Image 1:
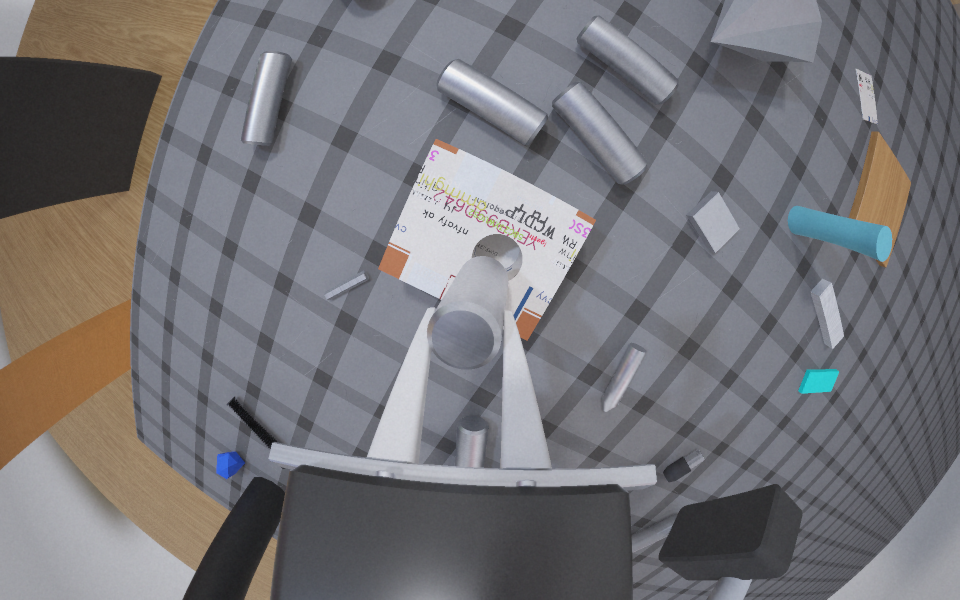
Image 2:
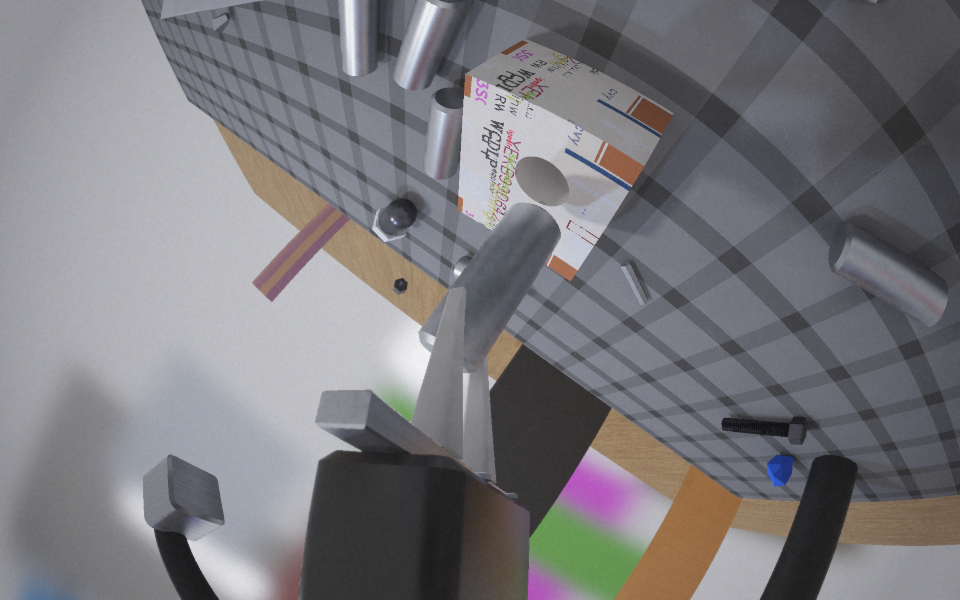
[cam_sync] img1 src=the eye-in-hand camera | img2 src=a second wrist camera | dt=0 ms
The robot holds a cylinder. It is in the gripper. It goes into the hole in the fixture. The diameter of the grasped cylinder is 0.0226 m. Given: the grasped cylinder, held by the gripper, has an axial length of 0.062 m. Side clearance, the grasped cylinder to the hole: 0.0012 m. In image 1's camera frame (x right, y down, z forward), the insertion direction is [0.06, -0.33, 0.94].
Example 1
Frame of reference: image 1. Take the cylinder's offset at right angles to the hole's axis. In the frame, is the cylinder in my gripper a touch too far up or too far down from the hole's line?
down
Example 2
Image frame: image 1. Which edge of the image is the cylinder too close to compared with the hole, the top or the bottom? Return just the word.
bottom
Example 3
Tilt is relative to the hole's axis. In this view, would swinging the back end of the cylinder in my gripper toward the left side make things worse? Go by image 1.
Yes
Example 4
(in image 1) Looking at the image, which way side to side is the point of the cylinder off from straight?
Right
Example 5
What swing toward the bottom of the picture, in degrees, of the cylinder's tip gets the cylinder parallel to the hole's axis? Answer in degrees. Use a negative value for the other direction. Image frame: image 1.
1.4
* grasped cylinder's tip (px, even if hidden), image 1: (483, 279)
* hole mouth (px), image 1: (497, 259)
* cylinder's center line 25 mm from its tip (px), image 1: (477, 297)
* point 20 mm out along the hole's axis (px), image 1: (496, 268)
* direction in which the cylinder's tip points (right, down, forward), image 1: [0.11, -0.35, 0.93]
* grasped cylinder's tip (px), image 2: (536, 221)
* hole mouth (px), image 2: (541, 182)
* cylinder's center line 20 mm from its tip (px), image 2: (510, 259)
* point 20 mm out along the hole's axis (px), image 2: (515, 212)
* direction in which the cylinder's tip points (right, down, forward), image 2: [0.54, -0.78, 0.32]
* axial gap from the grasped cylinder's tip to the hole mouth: 16 mm
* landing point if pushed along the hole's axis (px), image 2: (556, 196)
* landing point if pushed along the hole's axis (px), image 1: (484, 270)
